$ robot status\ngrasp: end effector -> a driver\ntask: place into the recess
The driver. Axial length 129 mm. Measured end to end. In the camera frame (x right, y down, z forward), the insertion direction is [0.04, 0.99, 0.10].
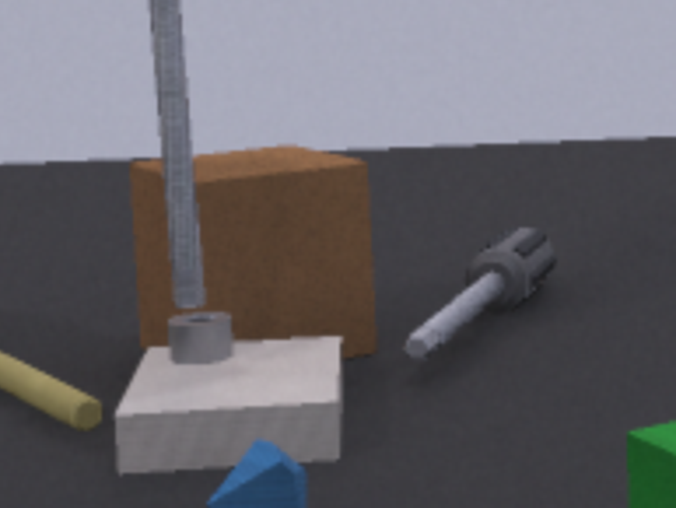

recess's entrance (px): [199, 318]
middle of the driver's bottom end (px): [190, 306]
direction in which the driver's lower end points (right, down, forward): [0.08, 1.00, 0.04]
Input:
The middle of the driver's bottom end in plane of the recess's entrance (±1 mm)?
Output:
no
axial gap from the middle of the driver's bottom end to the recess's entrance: 8 mm
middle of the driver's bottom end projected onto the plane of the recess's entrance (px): [191, 335]
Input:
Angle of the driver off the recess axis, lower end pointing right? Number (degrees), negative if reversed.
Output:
1.3
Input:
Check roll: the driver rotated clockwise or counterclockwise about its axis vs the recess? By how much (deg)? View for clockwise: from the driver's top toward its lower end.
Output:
Hard to tell from this view: somewhere between 14.0° clockwise and 39.0° counterclockwise. I'd look again from closer, or from another side.
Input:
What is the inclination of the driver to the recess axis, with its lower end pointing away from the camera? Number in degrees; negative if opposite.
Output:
-3.6
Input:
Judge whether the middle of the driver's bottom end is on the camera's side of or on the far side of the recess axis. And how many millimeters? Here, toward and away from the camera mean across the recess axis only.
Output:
Unclear from this view: somewhere between 29 mm to the camera's side and 11 mm to the camera's side. I'd look again from closer, or from another side.
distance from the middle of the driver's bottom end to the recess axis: 19 mm
